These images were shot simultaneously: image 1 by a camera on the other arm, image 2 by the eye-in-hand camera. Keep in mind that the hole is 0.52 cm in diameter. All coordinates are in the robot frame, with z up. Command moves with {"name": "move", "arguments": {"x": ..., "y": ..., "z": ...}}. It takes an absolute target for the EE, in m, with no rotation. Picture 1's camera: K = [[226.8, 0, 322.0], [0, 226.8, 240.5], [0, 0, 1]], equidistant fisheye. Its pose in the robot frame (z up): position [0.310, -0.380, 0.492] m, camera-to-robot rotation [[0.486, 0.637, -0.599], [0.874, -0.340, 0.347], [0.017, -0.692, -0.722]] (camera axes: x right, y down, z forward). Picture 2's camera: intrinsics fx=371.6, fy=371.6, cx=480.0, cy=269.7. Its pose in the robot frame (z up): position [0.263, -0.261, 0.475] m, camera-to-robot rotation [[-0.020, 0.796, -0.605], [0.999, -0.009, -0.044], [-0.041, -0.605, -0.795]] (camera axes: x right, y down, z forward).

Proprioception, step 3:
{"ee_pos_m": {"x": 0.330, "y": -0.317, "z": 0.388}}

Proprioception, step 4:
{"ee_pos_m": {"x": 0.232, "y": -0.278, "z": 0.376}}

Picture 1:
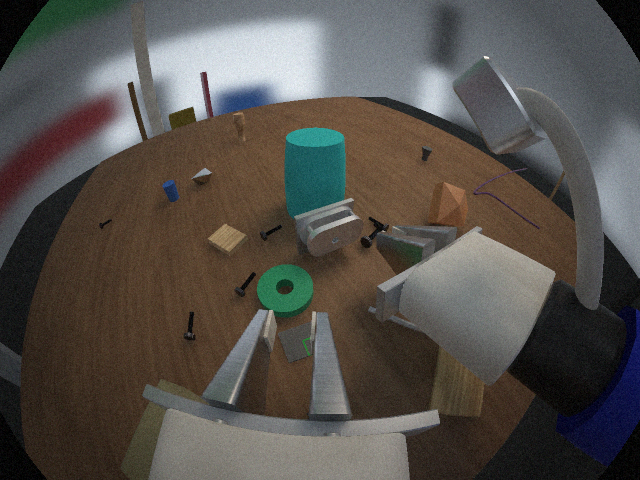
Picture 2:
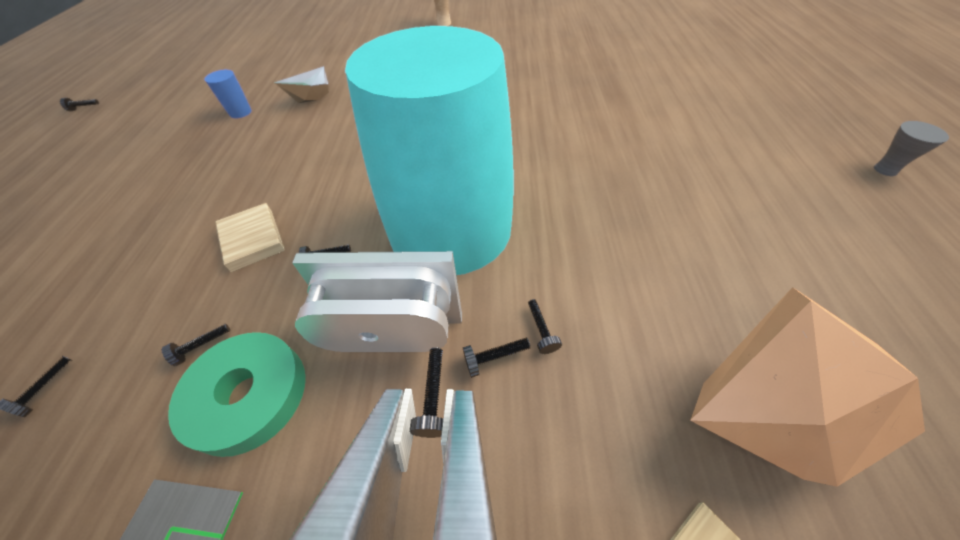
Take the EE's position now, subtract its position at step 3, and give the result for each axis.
{"x": -0.098, "y": 0.039, "z": -0.012}
